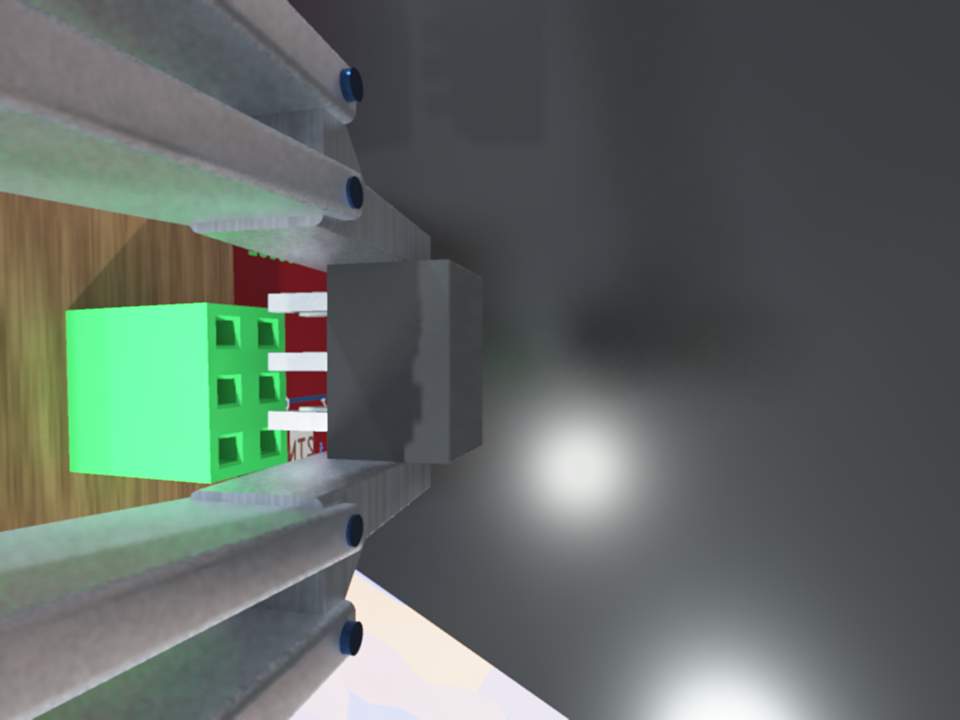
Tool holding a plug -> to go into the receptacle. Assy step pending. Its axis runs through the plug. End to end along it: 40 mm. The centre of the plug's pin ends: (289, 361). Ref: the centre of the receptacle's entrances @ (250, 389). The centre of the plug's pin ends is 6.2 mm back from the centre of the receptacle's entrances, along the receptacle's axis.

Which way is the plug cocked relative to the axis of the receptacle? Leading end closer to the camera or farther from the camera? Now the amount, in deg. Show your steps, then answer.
If it were straight, the plug would be seen about 52° from end-on
It's seen about 59° from end-on
Its tail end leans 59 - 52 = 7° farther from the camera, so its leading end points closer to the camera
Answer: Closer, 7°

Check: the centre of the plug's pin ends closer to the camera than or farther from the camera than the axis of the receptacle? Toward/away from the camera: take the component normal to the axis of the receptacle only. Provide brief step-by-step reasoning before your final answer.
Leading end at (289, 361), receptacle at (250, 389)
Gap along the axis ≈ 6.2 mm
Pushed straight in, it lands at (266, 361)
Its miss has a component of 15.6 px farther from the camera
Scale that way ≈ 3.2 px/mm
Offset = 15.6 / 3.2 = 4.9 mm
Answer: Farther

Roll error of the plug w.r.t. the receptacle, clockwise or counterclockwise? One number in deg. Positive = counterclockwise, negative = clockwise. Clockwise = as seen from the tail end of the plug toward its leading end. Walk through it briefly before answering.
Across its leading end, its midline runs from (289, 297) to (289, 425)
Matched to the receptacle, that would run from (288, 297) to (289, 425)
So it's rolled about 1° clockwise
Answer: -1

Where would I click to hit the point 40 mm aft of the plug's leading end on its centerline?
(467, 361)

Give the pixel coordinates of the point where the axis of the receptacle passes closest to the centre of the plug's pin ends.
(273, 389)

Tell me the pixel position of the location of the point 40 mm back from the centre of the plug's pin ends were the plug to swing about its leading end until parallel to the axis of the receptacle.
(459, 360)

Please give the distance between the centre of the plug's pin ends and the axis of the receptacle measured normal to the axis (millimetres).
7.7 mm
